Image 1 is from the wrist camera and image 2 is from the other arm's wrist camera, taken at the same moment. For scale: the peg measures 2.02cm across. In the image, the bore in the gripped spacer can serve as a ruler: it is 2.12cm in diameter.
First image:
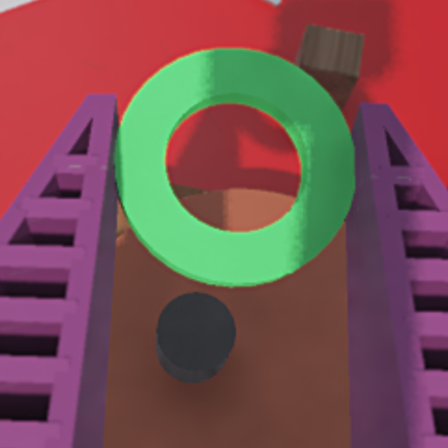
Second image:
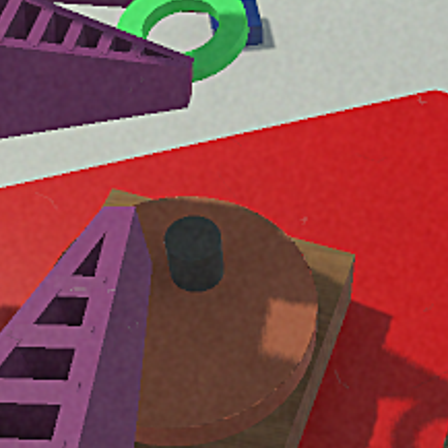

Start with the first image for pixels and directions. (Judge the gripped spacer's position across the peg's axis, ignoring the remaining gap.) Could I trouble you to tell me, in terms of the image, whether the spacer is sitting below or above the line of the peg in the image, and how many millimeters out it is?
Above, 6 mm

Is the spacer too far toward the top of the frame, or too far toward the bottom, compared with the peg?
Too far toward the top

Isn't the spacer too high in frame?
Yes

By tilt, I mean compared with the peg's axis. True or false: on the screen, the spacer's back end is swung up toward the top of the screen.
False

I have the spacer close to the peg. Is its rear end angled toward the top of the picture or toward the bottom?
Bottom

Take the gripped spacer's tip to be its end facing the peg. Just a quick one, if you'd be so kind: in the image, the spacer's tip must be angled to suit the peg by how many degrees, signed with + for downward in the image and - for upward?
+8°
